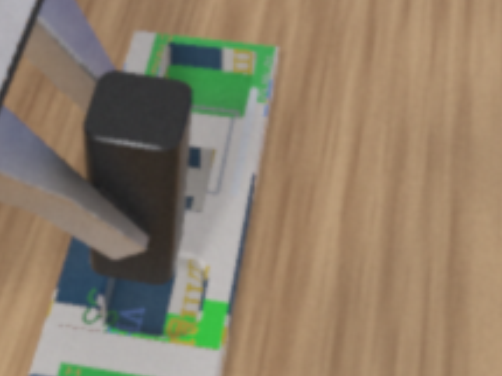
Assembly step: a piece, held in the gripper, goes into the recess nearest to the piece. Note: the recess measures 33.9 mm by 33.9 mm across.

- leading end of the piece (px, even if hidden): (137, 247)
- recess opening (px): (153, 290)
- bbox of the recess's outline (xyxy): [95, 245, 208, 338]
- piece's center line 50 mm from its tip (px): (138, 144)
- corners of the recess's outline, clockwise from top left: (116, 245), (208, 258), (192, 338), (95, 323)
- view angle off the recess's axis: 33°
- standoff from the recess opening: 2.71 cm
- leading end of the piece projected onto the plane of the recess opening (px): (141, 292)
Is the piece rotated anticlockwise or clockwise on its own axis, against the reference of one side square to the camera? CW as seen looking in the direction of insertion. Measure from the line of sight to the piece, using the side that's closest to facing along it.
clockwise
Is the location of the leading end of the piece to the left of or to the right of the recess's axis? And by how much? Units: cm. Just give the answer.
left, 0.43 cm
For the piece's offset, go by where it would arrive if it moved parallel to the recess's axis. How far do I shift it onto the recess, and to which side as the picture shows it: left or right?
4.3 mm to the right
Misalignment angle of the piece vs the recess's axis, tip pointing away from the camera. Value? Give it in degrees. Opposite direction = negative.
-1
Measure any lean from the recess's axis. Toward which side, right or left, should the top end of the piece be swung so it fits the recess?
left
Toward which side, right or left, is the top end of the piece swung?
right
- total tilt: 3°
